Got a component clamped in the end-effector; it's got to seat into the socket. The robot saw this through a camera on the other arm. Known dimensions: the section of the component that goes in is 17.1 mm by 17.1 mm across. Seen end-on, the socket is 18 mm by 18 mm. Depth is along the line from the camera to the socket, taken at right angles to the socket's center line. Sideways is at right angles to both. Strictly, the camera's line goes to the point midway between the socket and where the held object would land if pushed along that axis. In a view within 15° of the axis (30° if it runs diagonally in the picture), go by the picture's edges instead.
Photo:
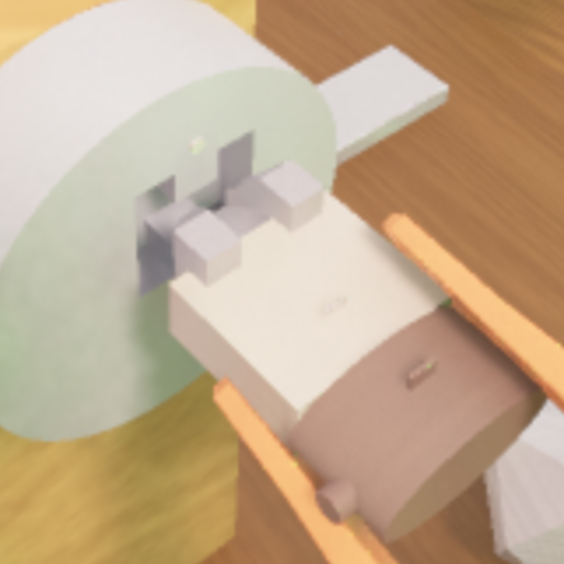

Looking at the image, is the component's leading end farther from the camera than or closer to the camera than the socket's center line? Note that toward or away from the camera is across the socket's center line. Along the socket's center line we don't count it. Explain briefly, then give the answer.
Tip at [211, 225], socket at [196, 214]
Gap along the axis ≈ 4.8 mm
Pushed straight in, it lands at [186, 202]
Its miss has a component of 15.7 px closer to the camera
Scale that way ≈ 4.42 px/mm
Offset = 15.7 / 4.42 = 3.6 mm
=> Closer

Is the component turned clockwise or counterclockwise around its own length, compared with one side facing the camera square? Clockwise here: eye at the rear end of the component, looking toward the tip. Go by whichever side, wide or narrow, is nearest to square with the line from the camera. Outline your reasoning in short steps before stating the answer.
Across its tip, its midline runs from [180, 245] to [241, 207]
Square to the camera, that would run from [184, 255] to [238, 196]
So it's rolled about 30° clockwise
=> Clockwise

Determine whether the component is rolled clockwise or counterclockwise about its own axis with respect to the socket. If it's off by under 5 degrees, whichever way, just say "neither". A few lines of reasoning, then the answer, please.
Across its tip, its midline runs from [180, 245] to [241, 207]
Matched to the socket, that would run from [180, 245] to [241, 207]
So it's rolled about 0°
=> neither

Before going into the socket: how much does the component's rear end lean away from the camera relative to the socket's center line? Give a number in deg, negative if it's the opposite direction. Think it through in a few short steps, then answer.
If it were straight, the component would be seen about 59° from end-on
It's seen about 59° from end-on
Its rear end leans 59 - 59 = 0°
=> 0

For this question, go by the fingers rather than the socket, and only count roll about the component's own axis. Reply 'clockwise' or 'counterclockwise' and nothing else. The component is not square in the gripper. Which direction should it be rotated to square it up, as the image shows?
counterclockwise

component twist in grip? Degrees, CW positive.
+29°

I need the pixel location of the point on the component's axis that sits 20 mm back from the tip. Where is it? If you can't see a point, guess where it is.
[330, 334]

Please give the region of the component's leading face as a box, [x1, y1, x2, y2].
[180, 179, 242, 271]

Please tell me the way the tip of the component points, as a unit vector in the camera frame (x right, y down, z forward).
[-0.64, -0.51, 0.58]
